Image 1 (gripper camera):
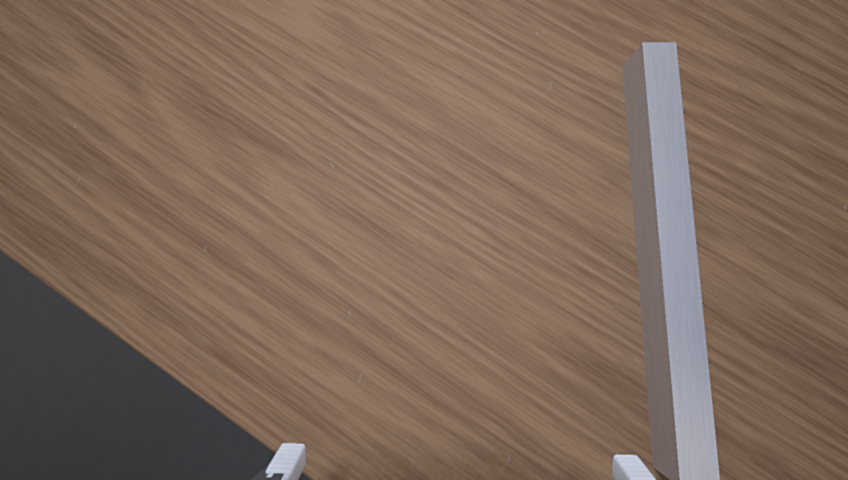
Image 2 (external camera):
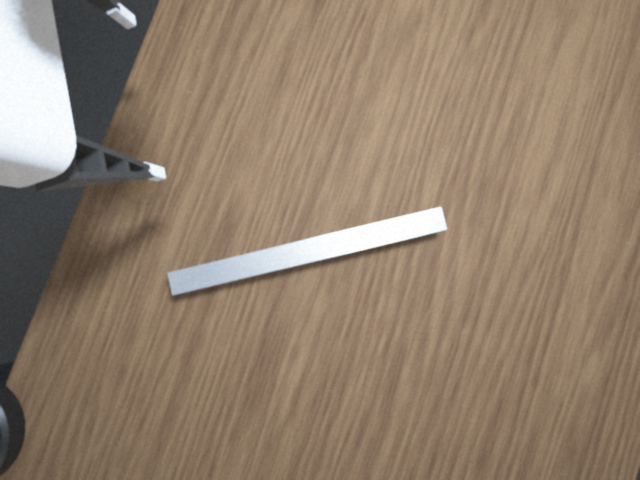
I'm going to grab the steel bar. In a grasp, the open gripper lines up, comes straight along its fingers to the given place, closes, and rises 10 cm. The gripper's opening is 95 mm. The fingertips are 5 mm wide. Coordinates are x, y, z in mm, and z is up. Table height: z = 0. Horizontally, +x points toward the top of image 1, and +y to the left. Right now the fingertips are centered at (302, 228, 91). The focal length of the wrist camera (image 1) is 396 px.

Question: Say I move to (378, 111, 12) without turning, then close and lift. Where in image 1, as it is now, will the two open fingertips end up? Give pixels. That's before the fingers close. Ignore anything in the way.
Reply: (576, 247) and (756, 252)

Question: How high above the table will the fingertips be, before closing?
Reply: 12 mm

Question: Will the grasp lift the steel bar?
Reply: Yes.

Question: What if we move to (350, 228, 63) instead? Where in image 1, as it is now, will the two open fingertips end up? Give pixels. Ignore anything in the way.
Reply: (332, 299) and (571, 305)

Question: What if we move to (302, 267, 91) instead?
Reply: (182, 453) and (485, 464)

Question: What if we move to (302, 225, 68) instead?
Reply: (331, 431) and (592, 440)
